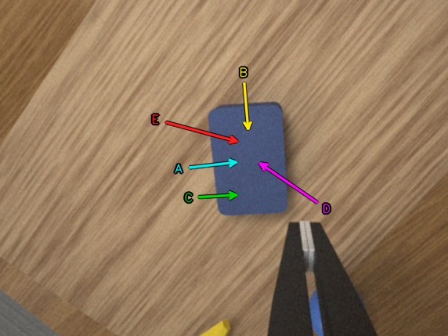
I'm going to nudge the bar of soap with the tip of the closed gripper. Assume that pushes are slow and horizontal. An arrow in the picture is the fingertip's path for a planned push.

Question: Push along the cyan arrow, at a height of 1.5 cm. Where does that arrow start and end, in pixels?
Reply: From [189, 167] to [235, 162]

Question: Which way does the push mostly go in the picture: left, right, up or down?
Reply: right

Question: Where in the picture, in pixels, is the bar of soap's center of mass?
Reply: [250, 158]

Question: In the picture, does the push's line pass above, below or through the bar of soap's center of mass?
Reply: Through it

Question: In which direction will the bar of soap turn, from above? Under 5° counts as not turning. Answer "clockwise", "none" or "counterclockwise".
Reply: none
